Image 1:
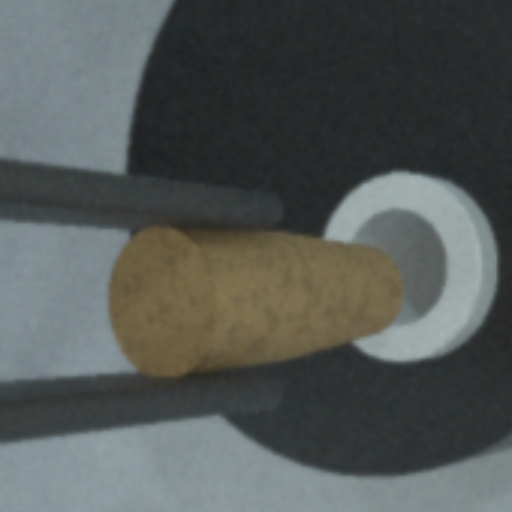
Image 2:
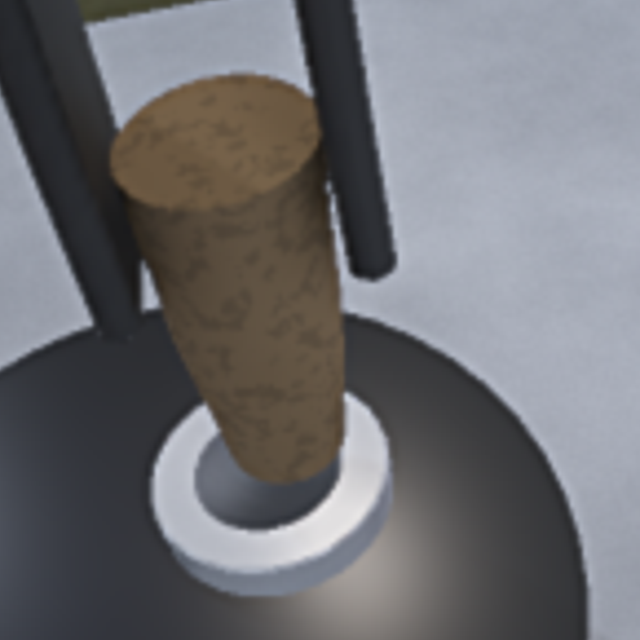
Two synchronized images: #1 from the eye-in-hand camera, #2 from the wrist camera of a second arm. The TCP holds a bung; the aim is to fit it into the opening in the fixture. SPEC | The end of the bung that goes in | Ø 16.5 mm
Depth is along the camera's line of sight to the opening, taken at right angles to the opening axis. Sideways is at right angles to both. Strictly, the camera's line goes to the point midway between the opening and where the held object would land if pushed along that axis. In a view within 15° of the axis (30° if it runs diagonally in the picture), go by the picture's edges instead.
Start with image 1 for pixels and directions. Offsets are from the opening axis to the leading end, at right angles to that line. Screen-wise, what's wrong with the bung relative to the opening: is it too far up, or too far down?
It's too far down on the screen.

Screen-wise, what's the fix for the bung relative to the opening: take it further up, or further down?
Take it further up on the screen.

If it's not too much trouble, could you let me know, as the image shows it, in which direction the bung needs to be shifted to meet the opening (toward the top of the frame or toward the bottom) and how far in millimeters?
Toward the top of the frame, 3.3 mm

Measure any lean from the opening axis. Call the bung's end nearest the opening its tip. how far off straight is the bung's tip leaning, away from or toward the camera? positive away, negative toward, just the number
-3°

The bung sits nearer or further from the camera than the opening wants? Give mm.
Further, 1.1 mm.
